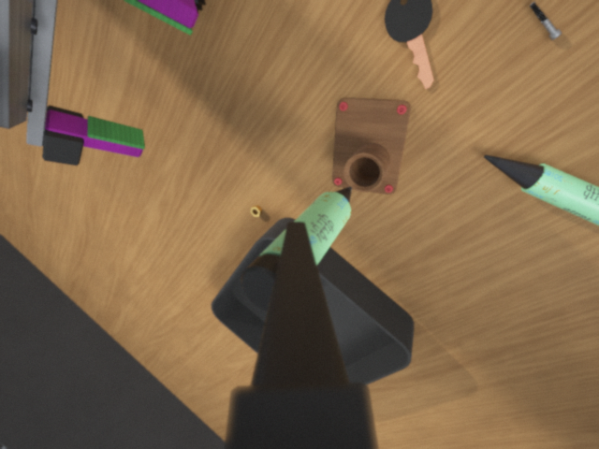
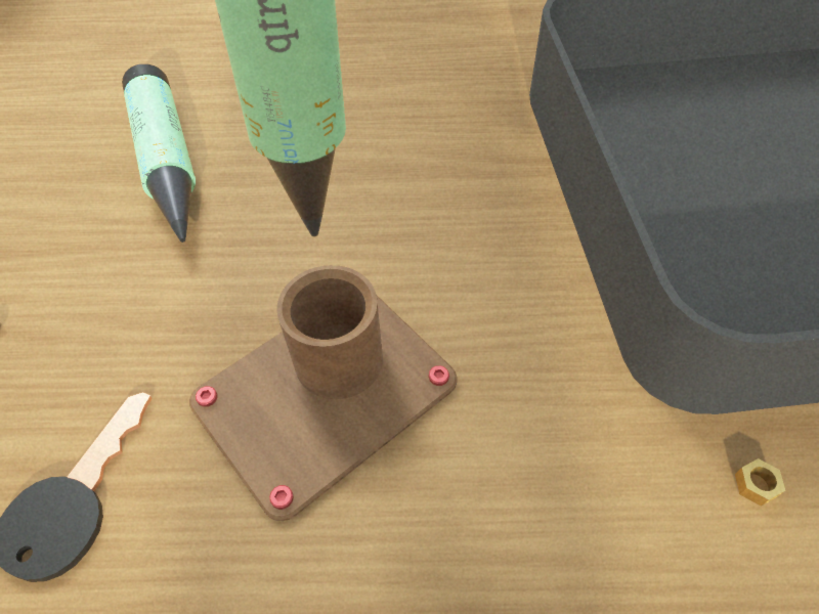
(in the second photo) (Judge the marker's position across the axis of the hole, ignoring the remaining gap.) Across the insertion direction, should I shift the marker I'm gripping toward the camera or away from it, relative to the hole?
I should shift it away from the camera.
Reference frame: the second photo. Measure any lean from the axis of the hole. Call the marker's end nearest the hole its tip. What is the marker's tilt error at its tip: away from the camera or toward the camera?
The tip is off by 1.9° away from the camera.
